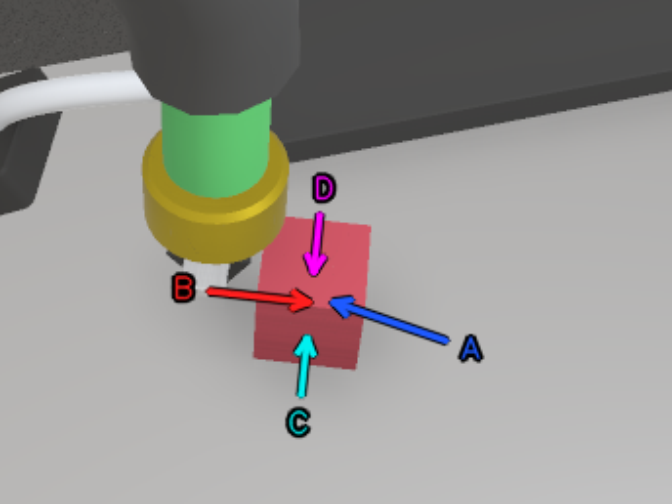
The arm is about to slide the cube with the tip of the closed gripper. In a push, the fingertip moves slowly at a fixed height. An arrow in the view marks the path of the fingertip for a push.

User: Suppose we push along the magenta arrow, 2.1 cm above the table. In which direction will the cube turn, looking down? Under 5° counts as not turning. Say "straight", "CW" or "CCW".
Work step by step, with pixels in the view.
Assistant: The push goes from [319, 214] to [313, 272].
In the view, it goes mostly down.
The center of mass is at [311, 292].
The push's line passes through the center of mass.
Pushing down, through the center of mass, slides it with almost no turn.
Answer: straight
